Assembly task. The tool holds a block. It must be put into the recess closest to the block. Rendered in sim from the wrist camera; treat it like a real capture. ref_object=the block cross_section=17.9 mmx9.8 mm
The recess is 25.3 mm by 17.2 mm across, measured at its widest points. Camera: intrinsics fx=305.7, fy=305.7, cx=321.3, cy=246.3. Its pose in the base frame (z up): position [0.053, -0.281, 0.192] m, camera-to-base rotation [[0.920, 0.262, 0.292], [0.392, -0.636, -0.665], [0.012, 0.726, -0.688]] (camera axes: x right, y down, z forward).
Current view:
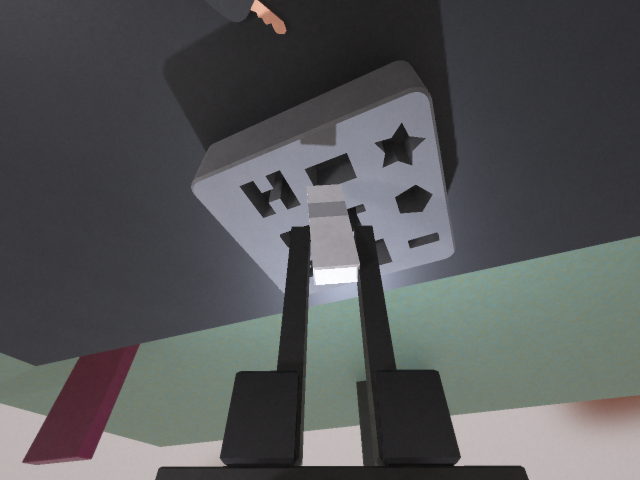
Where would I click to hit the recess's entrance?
(331, 173)

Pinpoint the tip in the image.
(323, 192)

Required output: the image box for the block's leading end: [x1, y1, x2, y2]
[308, 184, 339, 200]

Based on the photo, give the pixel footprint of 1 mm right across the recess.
1.8

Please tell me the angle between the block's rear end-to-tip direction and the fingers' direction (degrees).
6.5

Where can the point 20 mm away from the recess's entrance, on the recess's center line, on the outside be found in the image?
(332, 194)

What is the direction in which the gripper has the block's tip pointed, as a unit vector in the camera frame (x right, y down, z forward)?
[-0.08, -0.66, 0.74]

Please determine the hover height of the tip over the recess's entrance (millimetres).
16.9

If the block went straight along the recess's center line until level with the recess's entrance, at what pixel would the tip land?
(323, 174)

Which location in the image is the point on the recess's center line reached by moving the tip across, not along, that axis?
(332, 191)

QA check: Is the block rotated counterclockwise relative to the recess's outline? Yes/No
No

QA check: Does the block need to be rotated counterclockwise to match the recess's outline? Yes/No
Yes

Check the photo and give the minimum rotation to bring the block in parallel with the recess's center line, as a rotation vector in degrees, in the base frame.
[6, -2, 0]

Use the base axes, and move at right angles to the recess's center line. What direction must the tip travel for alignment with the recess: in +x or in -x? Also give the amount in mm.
3.7 mm +x

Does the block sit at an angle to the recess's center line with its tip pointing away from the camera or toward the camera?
away

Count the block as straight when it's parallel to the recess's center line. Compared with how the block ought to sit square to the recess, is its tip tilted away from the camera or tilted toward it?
Away from the camera

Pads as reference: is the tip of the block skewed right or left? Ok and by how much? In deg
4.6° left

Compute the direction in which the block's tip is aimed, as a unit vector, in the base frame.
[-0.03, -0.10, -0.99]

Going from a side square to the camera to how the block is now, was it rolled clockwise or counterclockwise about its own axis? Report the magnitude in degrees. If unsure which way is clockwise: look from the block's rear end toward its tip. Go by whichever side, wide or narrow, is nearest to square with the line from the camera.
6.2° clockwise

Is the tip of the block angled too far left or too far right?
Too far left

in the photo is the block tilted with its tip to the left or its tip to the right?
left

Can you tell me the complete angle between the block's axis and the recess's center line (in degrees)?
6.1
